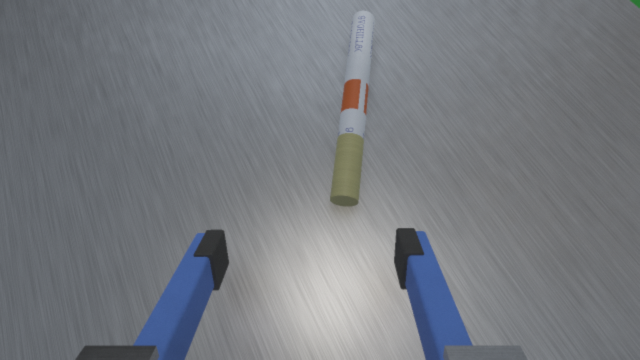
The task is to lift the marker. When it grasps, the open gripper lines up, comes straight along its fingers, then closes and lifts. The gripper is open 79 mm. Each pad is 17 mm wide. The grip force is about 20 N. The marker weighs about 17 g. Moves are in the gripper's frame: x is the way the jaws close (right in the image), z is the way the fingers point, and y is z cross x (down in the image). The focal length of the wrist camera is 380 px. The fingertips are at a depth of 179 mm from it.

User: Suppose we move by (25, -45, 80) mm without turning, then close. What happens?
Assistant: It's held firmly, and lifts cleanly.

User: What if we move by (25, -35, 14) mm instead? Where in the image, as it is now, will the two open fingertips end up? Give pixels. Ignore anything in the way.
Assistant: (278, 165) and (449, 163)
